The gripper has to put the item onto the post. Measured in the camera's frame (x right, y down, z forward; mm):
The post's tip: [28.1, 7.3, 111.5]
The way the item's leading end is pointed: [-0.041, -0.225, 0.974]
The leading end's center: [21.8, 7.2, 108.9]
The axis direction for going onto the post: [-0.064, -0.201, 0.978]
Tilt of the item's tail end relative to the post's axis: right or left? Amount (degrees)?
1 degree left

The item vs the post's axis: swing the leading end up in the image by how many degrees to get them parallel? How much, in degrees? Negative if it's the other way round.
-1

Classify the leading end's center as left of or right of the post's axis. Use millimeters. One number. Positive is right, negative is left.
-6

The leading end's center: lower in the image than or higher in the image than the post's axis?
higher
